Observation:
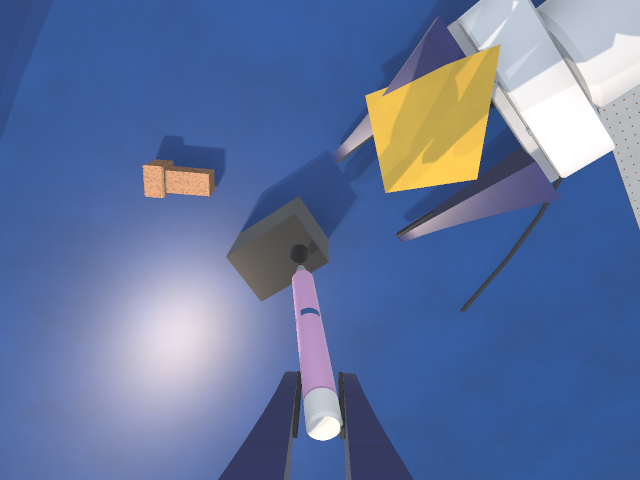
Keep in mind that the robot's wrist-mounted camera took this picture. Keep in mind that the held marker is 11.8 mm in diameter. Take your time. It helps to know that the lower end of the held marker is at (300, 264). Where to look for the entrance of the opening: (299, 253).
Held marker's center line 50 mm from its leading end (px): (306, 306)
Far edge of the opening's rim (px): (298, 263)
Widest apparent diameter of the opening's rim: 20 px
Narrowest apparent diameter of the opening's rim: 19 px
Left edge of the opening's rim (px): (289, 252)
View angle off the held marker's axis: 24°
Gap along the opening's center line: 2.4 mm
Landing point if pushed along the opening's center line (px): (300, 262)
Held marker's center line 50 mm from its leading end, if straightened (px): (294, 306)

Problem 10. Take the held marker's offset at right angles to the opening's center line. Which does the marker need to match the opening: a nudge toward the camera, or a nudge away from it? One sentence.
It needs a nudge toward the camera.

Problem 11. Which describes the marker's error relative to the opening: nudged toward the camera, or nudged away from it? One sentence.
It's nudged away from the camera.

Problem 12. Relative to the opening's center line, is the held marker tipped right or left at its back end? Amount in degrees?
Right, 7°

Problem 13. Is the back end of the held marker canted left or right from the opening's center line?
Right
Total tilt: 7°
